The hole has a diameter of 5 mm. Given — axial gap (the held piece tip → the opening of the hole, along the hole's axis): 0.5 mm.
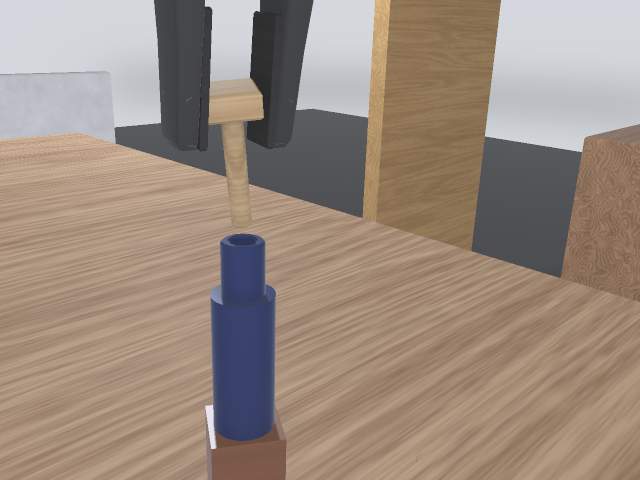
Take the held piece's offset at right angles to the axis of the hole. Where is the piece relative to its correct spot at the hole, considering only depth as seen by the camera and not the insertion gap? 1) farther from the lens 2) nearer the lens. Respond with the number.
1
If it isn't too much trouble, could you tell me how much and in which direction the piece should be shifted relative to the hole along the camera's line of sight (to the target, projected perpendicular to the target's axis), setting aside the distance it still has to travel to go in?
8.1 mm toward the camera
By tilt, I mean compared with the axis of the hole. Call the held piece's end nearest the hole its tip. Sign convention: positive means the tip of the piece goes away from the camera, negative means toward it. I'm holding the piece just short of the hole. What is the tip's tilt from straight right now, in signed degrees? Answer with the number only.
10.1
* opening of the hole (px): (242, 240)
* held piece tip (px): (241, 224)
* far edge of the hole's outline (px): (242, 235)
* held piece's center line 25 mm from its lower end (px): (229, 98)
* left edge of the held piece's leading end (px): (231, 225)
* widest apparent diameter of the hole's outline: 27 px
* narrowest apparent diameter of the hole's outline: 9 px
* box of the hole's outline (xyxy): [229, 235, 256, 244]
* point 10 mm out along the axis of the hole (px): (242, 187)
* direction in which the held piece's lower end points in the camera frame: [0.02, 0.87, 0.49]
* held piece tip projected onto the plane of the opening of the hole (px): (241, 226)
